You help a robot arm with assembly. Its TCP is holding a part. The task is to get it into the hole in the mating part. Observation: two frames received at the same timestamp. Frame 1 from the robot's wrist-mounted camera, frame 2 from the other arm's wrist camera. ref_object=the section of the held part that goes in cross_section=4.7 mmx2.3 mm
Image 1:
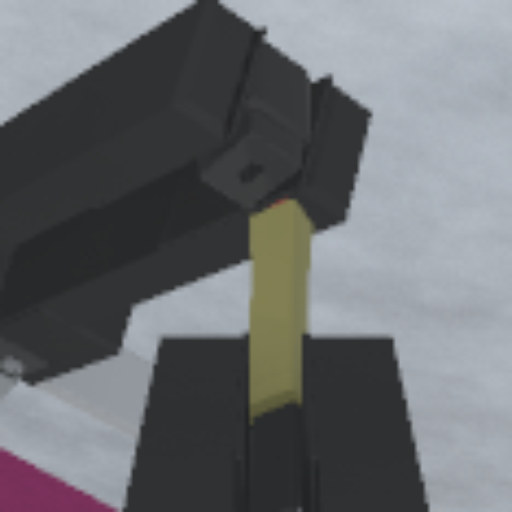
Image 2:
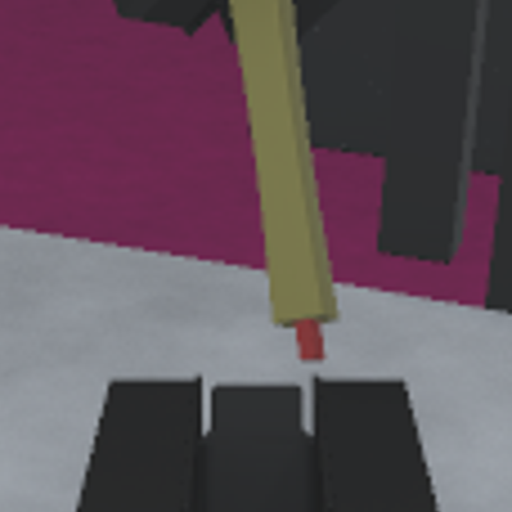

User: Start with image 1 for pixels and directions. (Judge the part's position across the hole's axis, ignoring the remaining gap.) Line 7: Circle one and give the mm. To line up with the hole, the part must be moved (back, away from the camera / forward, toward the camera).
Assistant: Forward, toward the camera, 4.5 mm

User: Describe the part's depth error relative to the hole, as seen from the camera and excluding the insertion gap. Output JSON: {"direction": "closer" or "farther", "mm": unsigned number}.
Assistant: {"direction": "farther", "mm": 4.5}
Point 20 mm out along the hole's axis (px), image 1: (248, 263)

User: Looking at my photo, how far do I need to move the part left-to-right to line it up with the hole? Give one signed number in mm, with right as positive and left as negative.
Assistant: -5.1 mm

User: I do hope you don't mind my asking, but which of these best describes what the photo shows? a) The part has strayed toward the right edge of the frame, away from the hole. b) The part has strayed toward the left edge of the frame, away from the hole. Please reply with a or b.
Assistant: a
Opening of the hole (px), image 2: (257, 384)
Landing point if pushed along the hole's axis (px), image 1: (281, 193)
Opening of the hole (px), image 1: (250, 172)
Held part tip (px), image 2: (311, 360)
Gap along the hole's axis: 3.0 mm
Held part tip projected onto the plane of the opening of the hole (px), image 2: (311, 384)
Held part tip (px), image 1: (281, 206)

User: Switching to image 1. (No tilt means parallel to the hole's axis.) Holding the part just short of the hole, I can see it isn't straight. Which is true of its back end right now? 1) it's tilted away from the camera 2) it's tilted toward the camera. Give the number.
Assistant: 2

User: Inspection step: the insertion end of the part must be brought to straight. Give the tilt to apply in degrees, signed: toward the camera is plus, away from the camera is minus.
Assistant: 10°
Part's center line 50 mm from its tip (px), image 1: (277, 414)

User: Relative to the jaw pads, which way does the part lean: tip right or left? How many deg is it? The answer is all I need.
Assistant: Right, 1 degree

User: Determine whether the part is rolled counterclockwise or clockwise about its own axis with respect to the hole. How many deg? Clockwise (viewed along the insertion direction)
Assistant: Can't tell exactly from this view: probably between 42 degrees clockwise and 0 degrees. I'd look again from closer, or from another side.
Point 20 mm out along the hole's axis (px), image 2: (257, 223)
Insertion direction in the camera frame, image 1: [-0.01, -0.75, 0.66]
